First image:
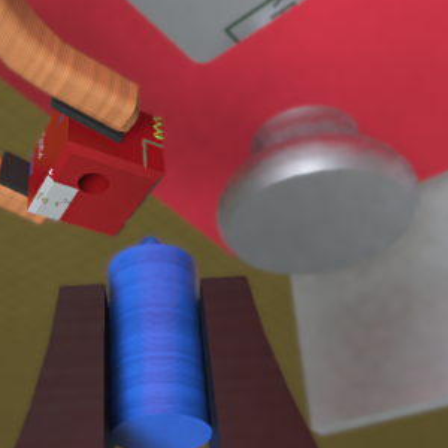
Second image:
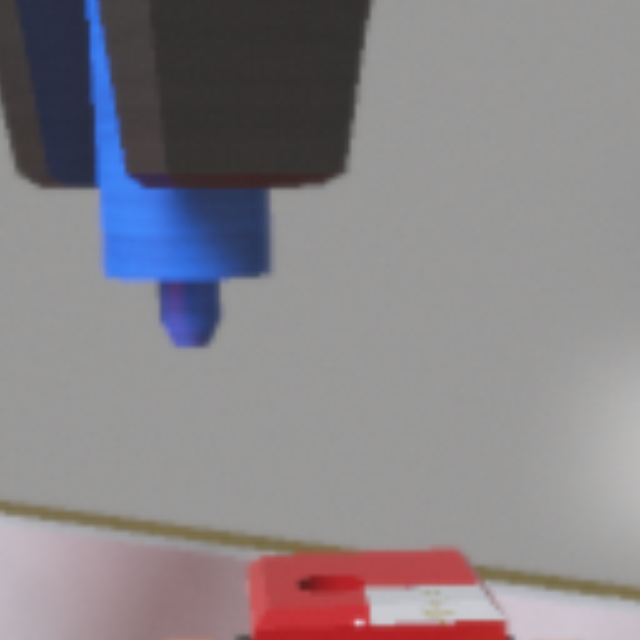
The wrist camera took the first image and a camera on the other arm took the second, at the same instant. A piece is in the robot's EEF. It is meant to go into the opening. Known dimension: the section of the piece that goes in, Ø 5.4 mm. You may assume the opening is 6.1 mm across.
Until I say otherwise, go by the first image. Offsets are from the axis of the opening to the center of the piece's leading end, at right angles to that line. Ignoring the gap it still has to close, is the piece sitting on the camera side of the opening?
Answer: Yes

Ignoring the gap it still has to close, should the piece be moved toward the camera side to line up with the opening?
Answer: No

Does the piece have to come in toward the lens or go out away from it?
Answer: out

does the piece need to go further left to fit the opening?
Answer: yes

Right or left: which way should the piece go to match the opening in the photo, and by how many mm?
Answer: Left, 10.0 mm
